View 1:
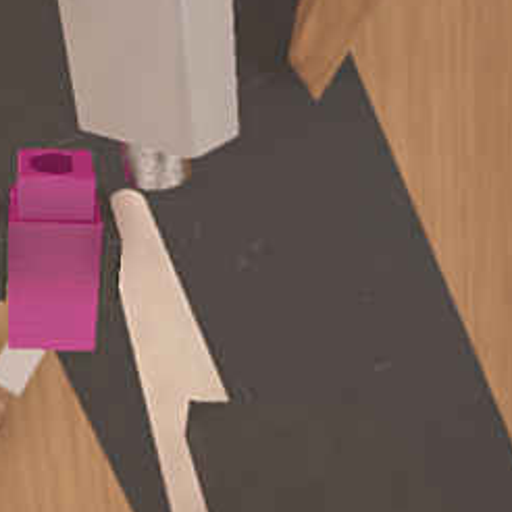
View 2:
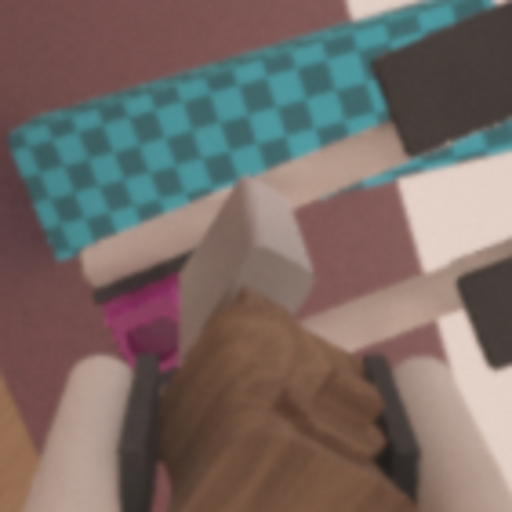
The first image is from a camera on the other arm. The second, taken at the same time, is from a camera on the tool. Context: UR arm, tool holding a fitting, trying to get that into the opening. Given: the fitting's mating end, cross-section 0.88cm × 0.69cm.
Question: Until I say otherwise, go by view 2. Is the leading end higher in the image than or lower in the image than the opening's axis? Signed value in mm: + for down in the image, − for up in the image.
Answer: -20.5
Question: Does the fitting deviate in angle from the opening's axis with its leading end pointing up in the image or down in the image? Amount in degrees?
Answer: 10.3° up
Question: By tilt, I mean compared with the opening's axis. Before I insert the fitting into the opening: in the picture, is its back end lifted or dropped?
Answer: Dropped
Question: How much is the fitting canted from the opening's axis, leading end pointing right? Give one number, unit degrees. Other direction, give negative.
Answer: -5.7
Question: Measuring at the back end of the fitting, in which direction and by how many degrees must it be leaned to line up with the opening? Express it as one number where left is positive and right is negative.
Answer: +5.7°
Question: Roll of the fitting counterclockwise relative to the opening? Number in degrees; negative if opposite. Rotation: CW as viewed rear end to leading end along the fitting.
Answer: 36.1
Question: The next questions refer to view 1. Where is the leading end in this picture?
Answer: (158, 175)
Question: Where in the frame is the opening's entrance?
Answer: (55, 162)
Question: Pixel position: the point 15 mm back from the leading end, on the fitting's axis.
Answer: (146, 69)
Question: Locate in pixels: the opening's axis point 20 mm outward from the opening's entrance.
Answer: (59, 46)
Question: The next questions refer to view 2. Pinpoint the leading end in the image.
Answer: (231, 229)
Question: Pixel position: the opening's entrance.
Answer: (152, 338)
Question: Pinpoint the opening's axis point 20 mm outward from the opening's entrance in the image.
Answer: (136, 368)
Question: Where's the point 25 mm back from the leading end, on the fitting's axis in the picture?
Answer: (240, 285)
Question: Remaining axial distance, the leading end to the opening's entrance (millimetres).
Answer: 7.1 mm
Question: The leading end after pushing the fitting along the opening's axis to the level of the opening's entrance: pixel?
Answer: (233, 223)
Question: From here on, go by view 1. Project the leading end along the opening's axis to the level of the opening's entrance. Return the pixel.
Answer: (153, 221)
